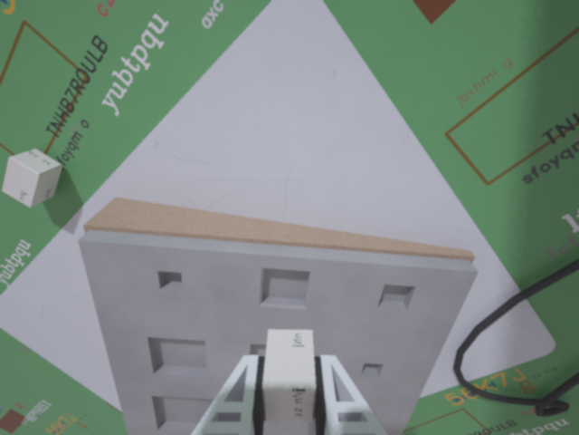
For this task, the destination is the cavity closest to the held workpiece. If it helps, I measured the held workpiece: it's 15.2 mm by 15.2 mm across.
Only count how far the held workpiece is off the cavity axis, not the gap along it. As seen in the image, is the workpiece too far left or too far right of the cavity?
Too far right
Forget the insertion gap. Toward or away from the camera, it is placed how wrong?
Too much toward the camera
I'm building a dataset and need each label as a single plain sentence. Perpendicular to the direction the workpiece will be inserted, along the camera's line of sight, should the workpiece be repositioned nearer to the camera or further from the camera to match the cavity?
It should be repositioned further from the camera.
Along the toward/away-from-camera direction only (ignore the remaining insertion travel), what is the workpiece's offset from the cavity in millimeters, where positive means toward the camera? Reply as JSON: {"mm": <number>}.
{"mm": 8.6}
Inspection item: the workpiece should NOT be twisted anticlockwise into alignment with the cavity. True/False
True
